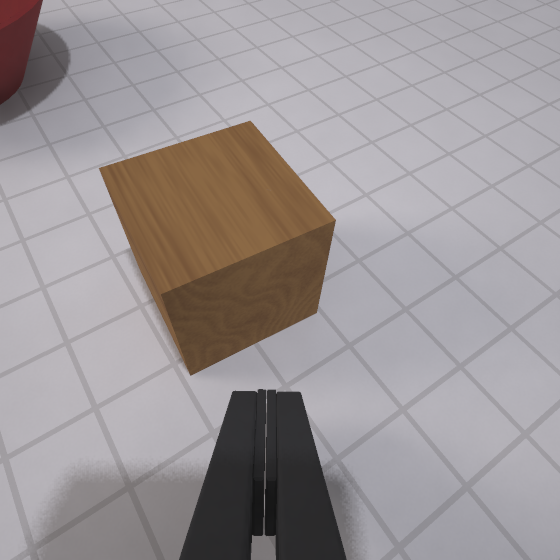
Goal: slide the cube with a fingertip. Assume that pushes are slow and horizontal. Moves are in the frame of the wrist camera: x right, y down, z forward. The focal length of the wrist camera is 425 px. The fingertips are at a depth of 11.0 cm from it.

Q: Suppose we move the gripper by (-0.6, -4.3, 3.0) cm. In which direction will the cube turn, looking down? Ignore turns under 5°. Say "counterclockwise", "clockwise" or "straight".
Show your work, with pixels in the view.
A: The push goes from (266, 412) to (251, 254).
In the view, it goes mostly up.
The center of mass is at (220, 248). Projected to the push's height, it's at (223, 269).
The push's line passes right of the center of mass.
Pushing up, right of the center of mass, turns it counterclockwise.
Answer: counterclockwise
